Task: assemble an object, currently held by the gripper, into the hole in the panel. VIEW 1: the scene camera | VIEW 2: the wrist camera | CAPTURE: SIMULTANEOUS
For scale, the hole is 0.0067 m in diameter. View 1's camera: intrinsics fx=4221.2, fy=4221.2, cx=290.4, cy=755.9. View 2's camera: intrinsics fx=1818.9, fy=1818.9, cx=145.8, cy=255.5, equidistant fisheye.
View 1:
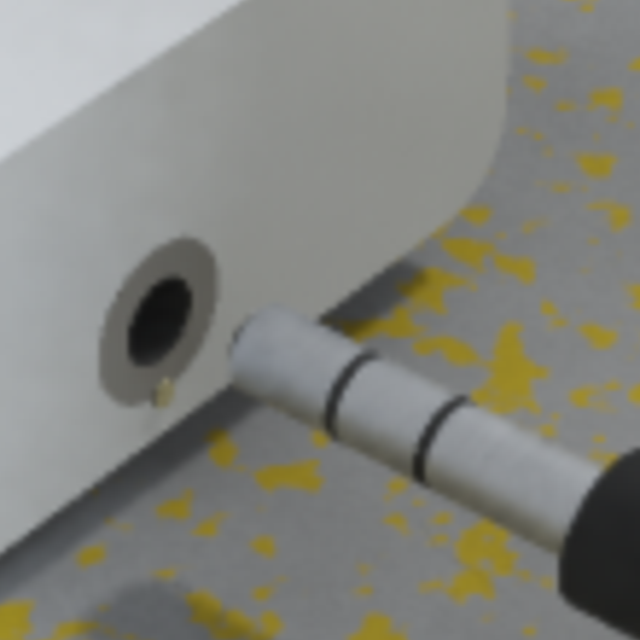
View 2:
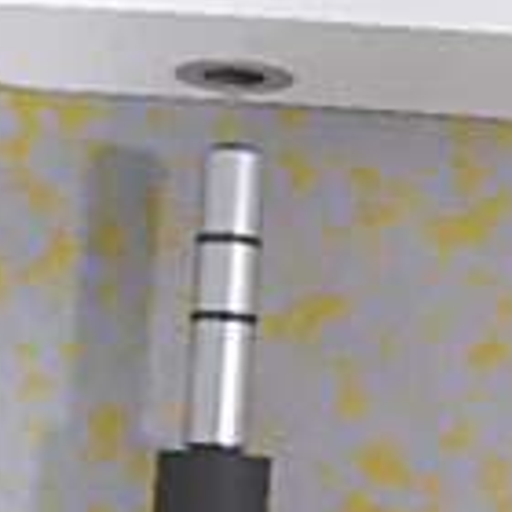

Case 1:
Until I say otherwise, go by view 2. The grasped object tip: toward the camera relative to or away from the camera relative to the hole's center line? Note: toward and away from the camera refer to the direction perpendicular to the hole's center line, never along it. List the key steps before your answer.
View 2: tip at (235, 148), hole at (234, 76)
View 1: tip at (250, 341), hole at (158, 321)
Let g be the gap along the axis, d the offset away from view 2's camera, and s the offset to the right in view 2
s ≈ 0.5 mm
In view 2 it looks 7.0 mm out along the axis: 0.97 g + 0.26 d = 7.0
In view 1 it looks -1.6 mm across the axis (down is positive): 0.7 d - 0.72 s = -1.6
Solving: g = 7.7 mm, d = -1.8 mm
Answer: toward
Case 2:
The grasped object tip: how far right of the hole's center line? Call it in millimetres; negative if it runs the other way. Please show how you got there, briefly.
Tip at (235, 148), hole at (234, 76)
Gap along the axis ≈ 7.7 mm
Pushed straight in, it lands at (239, 72)
Its miss has a component of 5.3 px right
Scale that way ≈ 10.06 px/mm
Offset = 5.3 / 10.06 = 0.5 mm
Answer: 0.5
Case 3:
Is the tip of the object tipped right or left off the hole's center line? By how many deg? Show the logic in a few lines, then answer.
Tip at (235, 148)
30 mm back along its center line: (214, 454)
If it were straight, that would be at (215, 454)
The difference has a component of 1.3 px left
At about 10.46 px/mm, that's 1.3 / 10.46 = 0.1 mm
Its back end leans asin(0.1 / 30) = 0° that way
Answer: 0°
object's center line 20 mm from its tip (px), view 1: (486, 464)
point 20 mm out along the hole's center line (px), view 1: (388, 439)
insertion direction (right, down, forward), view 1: [-0.77, -0.43, 0.48]
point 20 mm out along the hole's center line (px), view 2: (222, 274)
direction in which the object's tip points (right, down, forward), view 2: [0.07, -0.98, 0.16]
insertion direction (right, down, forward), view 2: [0.07, -0.98, 0.16]
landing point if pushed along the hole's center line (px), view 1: (163, 297)
